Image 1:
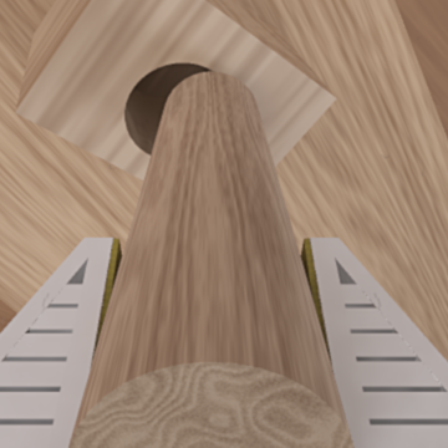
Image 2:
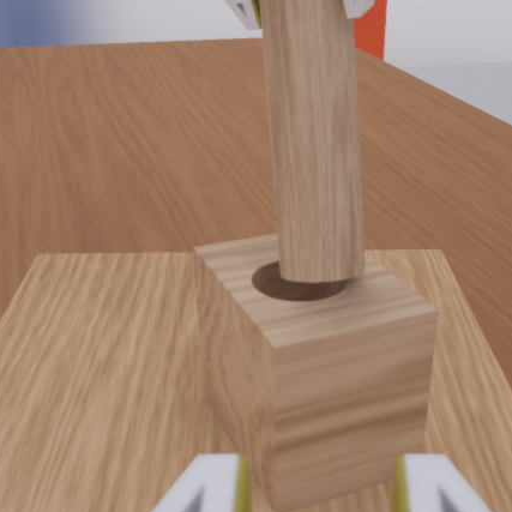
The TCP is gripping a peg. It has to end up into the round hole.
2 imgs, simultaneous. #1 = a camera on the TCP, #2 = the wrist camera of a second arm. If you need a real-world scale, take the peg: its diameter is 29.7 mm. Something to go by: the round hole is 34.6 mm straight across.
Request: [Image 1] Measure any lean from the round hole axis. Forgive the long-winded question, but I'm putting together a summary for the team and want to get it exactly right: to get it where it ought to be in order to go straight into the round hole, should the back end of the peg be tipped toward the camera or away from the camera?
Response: Away
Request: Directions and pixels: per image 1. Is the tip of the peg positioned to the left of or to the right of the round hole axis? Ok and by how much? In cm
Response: 0.9 cm right
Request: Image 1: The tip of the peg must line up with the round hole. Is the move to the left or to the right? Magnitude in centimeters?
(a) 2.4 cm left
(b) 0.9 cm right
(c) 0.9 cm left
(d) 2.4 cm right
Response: c
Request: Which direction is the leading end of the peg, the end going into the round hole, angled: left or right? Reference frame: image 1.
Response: right
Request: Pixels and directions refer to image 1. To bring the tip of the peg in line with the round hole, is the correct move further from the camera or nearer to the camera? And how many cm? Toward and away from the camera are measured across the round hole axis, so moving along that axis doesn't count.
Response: 0.3 cm nearer
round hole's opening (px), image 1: [180, 114]
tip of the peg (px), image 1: [211, 119]
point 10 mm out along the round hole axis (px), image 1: [184, 129]
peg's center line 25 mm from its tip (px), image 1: [211, 146]
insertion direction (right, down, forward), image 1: [-0.18, -0.51, 0.84]
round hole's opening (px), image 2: [299, 279]
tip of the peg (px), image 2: [322, 273]
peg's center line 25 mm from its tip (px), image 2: [318, 201]
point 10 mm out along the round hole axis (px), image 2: [300, 253]
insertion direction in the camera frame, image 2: [-0.02, 0.86, 0.50]
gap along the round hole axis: 0.5 cm
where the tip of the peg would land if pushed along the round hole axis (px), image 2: [322, 284]
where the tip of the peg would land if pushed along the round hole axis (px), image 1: [208, 112]
